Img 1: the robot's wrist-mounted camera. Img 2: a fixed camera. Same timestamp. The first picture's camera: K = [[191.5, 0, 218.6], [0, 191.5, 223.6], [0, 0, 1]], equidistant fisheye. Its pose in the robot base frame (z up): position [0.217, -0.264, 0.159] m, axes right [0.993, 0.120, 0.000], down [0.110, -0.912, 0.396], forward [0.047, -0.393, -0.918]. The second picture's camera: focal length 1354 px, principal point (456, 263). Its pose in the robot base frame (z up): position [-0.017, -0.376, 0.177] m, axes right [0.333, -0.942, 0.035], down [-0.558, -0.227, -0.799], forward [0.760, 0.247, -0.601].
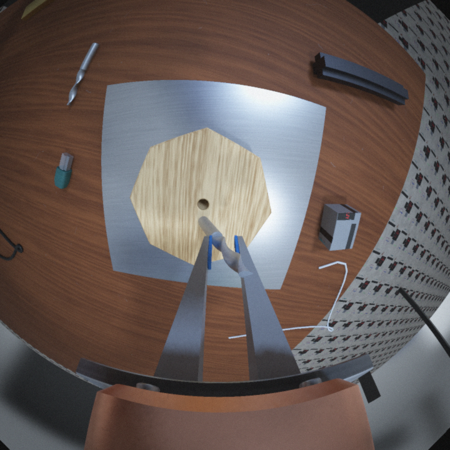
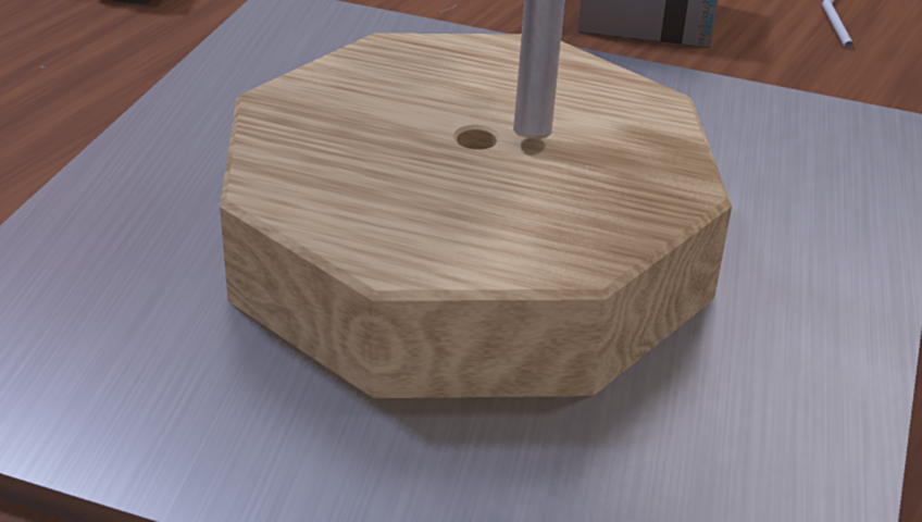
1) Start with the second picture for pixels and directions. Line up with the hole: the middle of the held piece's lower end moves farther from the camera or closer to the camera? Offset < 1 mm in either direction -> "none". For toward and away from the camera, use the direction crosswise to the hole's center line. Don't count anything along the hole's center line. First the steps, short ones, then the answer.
The second picture: leading end at (532, 135), hole at (476, 136)
The first picture: leading end at (203, 221), hole at (202, 204)
Let g be the gap along the axis, d the offset away from the second picture's camera, and s the offset to the right in the second picture
s ≈ 11.2 mm
In the second picture it looks 0.9 mm out along the axis: 0.85 g + 0.52 d - 0.01 s = 0.9
In the first picture it looks 2.9 mm across the axis (right is positive): 0.91 d + 0.42 s = 2.9
Solving: g = 2.4 mm, d = -2.0 mm
=> Farther

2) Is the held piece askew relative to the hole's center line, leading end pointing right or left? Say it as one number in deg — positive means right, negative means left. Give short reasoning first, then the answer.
Leading end at (532, 135)
20 mm back along its center line: (541, 36)
If it were straight, that would be at (539, 46)
The difference has a component of 2.0 px right
At about 5.1 px/mm, that's 2.0 / 5.1 = 0.4 mm
Its back end leans asin(0.4 / 20) = 1° that way, so its leading end points left
=> -1

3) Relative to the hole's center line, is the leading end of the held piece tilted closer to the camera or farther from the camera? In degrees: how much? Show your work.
If it were straight, the held piece would be seen about 59° from end-on
It's seen about 78° from end-on
Its back end leans 78 - 59 = 19° farther from the camera, so its leading end points closer to the camera
=> Closer, 19°

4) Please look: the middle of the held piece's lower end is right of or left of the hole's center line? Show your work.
Leading end at (532, 135), hole at (476, 136)
Gap along the axis ≈ 2.4 mm
Pushed straight in, it lands at (531, 145)
Its miss has a component of 55.0 px right
Scale that way ≈ 4.89 px/mm
Offset = 55.0 / 4.89 = 11.2 mm
=> Right

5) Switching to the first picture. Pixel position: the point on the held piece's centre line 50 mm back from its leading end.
(230, 254)

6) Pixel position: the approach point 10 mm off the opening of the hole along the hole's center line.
(201, 209)

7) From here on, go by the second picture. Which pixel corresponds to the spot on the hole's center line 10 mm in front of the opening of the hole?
(479, 94)

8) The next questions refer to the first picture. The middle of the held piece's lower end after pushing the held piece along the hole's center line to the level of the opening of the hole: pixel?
(203, 219)

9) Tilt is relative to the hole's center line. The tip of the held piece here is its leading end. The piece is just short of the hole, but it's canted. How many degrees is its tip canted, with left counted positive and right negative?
+19°

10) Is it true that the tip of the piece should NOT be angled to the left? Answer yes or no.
yes
